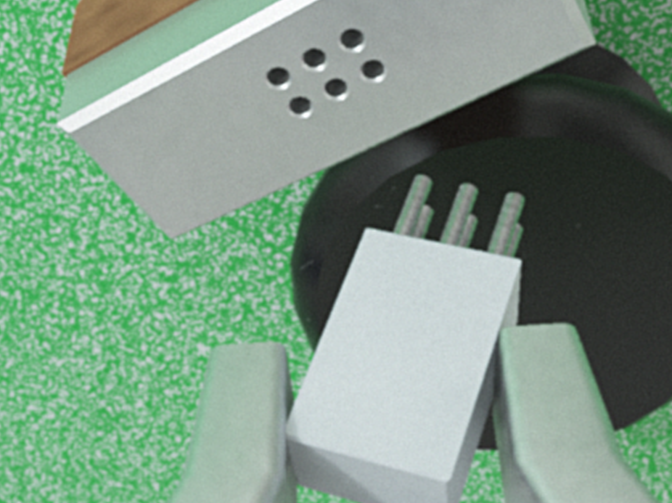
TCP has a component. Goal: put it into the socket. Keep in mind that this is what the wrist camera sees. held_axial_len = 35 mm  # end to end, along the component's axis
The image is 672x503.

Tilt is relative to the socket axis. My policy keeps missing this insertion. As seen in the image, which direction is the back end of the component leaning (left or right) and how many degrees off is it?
Left, 21 degrees

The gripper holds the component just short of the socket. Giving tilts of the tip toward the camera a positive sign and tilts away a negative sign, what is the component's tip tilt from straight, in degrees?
+7°

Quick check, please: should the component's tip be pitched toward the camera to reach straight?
No

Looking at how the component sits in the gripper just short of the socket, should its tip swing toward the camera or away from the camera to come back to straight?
Its tip should swing 7° away from the camera.

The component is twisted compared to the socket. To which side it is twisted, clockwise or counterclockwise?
Clockwise

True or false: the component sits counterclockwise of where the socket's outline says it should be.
False.

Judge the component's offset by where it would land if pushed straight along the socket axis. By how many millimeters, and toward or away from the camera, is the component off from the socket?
4.7 mm away from the camera.

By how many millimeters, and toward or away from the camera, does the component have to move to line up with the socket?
4.7 mm toward the camera.

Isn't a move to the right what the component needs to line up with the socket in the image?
No

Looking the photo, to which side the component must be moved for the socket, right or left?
Left

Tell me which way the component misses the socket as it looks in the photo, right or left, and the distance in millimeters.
Right, 15.1 millimeters
